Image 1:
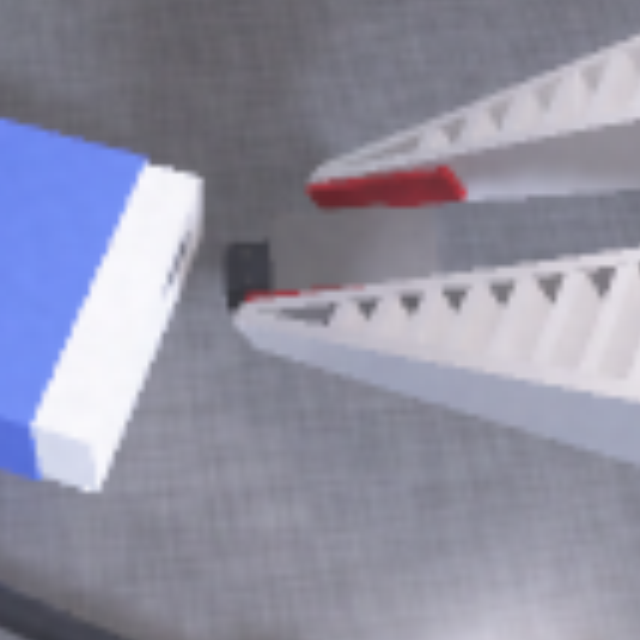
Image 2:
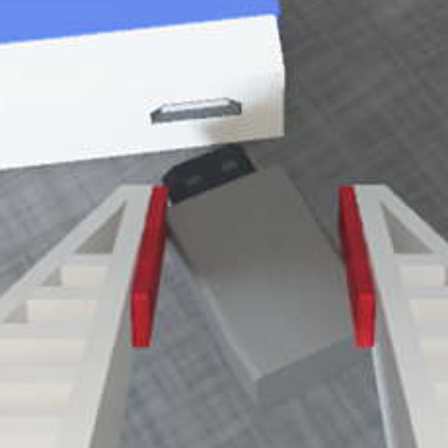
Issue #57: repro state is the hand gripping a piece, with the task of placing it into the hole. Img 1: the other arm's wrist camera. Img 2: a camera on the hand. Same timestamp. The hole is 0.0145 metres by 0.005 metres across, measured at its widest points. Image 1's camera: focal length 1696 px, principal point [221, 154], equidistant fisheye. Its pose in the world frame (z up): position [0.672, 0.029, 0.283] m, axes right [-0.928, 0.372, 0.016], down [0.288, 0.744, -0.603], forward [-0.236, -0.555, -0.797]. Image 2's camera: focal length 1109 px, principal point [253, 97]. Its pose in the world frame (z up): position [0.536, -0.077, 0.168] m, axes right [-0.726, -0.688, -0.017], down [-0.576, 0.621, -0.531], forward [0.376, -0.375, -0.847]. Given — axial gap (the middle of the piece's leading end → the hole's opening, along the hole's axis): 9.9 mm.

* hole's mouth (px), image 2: [195, 110]
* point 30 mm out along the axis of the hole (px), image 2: [214, 279]

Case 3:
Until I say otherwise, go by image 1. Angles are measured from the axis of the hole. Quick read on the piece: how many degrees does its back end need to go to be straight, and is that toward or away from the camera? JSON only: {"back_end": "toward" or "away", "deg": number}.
{"back_end": "toward", "deg": 2}

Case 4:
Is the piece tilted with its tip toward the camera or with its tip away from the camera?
It's tilted 2° with its tip toward the camera.
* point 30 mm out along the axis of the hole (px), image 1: [328, 303]
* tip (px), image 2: [201, 162]
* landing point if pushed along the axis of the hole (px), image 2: [195, 110]
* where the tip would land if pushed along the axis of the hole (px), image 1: [177, 262]
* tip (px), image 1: [226, 275]
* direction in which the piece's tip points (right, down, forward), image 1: [-0.99, 0.10, 0.10]
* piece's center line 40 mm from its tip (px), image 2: [317, 367]
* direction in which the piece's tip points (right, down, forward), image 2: [-0.43, -0.67, 0.61]
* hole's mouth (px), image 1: [177, 262]
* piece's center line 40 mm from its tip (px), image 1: [436, 255]

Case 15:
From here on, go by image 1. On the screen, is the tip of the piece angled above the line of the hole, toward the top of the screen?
No

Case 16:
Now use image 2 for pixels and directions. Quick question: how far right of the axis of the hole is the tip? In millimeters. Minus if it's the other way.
0.0
